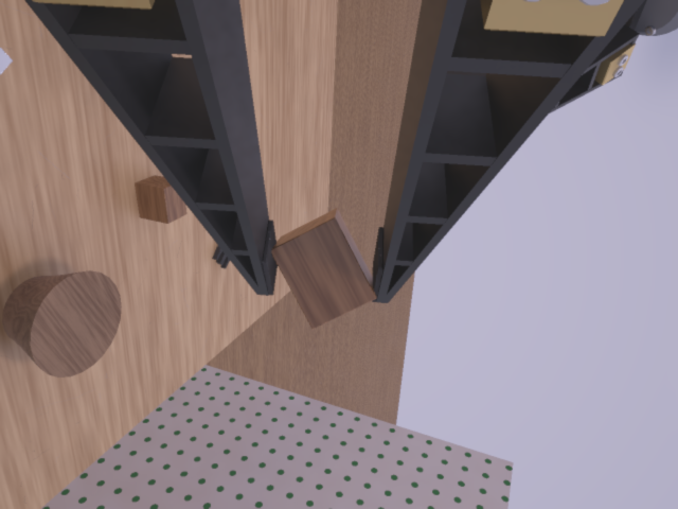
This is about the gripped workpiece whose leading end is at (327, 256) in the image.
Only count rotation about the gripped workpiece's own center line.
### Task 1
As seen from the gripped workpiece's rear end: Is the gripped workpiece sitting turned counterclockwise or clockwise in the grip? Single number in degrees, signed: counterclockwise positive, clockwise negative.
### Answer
+31
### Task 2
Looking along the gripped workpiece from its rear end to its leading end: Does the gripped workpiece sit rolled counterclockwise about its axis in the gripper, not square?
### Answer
Yes
